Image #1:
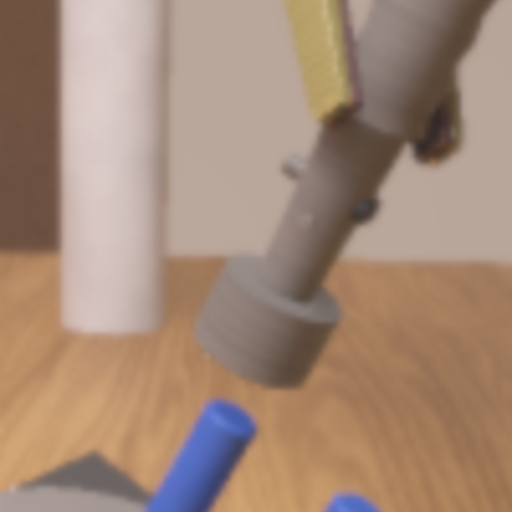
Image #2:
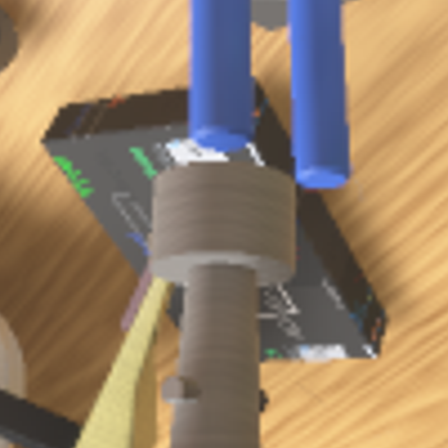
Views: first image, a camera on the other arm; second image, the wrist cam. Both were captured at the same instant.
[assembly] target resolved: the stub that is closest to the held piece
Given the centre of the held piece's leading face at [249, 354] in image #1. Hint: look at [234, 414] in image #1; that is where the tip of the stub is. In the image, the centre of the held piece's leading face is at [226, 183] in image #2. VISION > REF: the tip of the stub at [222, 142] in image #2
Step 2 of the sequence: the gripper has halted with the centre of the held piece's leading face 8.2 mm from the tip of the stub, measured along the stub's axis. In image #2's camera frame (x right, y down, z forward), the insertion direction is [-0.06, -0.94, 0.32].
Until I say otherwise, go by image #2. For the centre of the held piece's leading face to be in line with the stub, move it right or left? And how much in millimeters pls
left, 0.4 mm
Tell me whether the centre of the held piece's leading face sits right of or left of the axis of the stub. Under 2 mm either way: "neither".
neither
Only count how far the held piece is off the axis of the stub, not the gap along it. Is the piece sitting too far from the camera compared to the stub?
No
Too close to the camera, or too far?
Too close.
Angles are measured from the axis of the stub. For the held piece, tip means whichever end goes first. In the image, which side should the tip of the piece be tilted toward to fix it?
Left
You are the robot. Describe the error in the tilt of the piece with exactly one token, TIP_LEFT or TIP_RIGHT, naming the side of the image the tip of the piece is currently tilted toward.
TIP_RIGHT
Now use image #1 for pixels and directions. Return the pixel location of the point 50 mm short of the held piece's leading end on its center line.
[400, 66]
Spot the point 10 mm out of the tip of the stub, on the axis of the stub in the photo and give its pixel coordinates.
[264, 363]
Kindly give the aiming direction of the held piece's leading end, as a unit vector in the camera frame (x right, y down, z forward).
[-0.38, 0.83, 0.41]
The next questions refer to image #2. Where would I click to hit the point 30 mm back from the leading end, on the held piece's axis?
[217, 400]
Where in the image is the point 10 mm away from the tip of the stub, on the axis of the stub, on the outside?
[223, 207]
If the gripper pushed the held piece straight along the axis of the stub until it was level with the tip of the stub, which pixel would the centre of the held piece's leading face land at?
[225, 128]
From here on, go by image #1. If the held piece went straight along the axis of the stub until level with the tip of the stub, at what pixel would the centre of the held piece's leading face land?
[225, 395]
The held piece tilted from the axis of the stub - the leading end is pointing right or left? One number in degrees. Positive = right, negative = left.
2
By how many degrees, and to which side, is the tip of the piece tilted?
2° to the right
